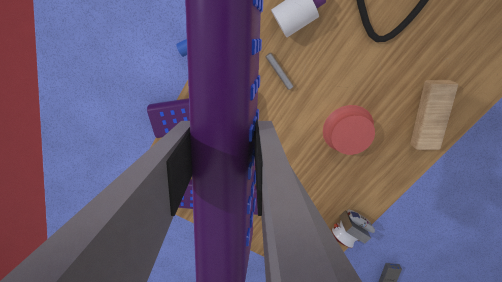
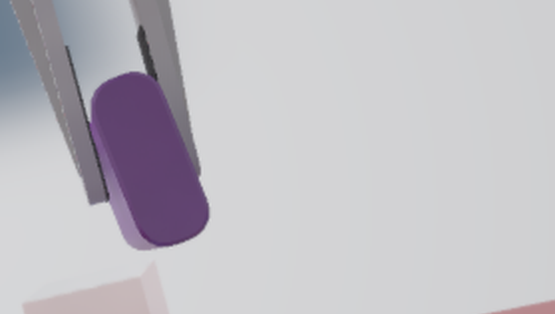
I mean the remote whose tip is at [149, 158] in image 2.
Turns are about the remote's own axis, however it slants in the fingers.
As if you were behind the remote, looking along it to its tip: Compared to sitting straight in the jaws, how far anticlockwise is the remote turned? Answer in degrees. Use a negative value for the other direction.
-6.5

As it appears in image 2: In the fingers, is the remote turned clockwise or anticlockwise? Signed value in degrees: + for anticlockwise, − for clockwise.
+6.5

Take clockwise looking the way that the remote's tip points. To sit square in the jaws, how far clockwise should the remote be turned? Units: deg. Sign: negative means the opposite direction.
-6.5
